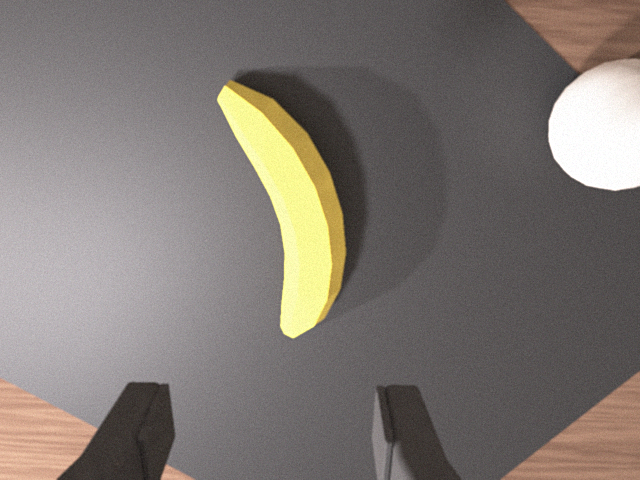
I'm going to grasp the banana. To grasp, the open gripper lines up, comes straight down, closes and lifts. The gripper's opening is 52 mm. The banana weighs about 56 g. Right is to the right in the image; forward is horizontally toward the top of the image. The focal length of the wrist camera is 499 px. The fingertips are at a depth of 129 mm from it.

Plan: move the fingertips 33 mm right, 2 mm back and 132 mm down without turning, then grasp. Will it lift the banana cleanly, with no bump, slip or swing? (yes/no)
no
